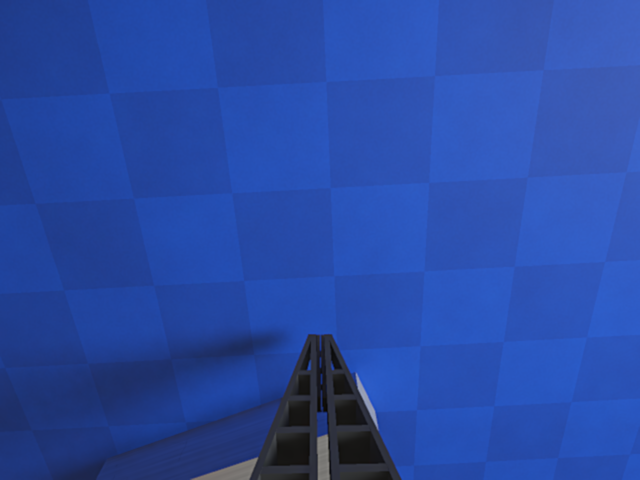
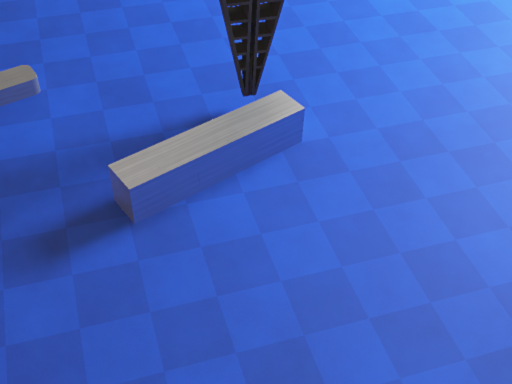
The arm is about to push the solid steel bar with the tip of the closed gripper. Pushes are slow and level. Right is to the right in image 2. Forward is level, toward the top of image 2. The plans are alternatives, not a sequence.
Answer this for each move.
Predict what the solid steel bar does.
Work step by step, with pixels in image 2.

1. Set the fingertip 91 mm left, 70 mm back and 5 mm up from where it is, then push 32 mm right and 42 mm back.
Center of mass: [212, 152]
Path: [98, 151] to [142, 201]
Looking along the push, its line passes 57 mm right of the center of mass.
Pushing on the right turns it counterclockwise.
Answer: It slides, and turns counterclockwise by about 20° (seen from above).

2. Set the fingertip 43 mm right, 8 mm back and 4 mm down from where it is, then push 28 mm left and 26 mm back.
Center of mass: [212, 152]
Path: [311, 106] to [271, 129]
The line of the push goes through the center of mass.
That leaves almost no lever to turn it.
Answer: It slides along with almost no turn.

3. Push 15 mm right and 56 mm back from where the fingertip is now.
Center of mass: [212, 152]
Path: [248, 93] to [271, 146]
Looking along the push, its line passes 38 mm left of the center of mass.
Pushing on the left turns it clockwise.
Answer: It slides, and turns clockwise by about 25° (seen from above).

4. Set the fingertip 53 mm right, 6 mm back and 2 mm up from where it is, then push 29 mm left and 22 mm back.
Center of mass: [212, 152]
Path: [326, 97] to [284, 117]
Looking along the push, its line passes 3 mm right of the center of mass.
That leaves almost no lever to turn it.
Answer: It slides along with almost no turn.
